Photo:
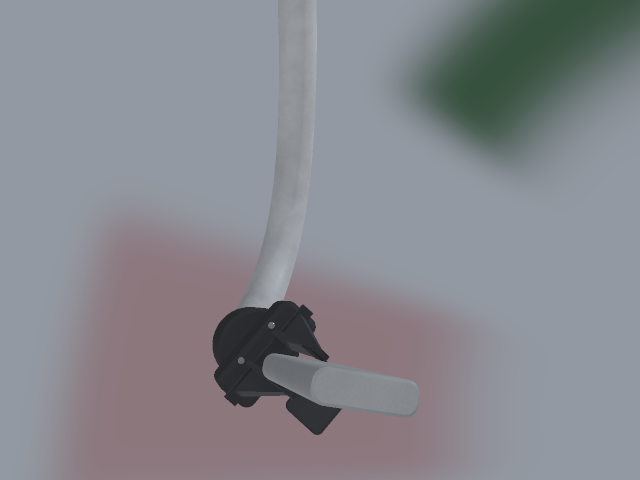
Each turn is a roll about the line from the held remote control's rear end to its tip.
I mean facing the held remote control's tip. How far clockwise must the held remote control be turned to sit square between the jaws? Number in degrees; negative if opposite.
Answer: 31

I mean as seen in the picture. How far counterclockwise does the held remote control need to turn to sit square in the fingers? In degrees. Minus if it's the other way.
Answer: -31
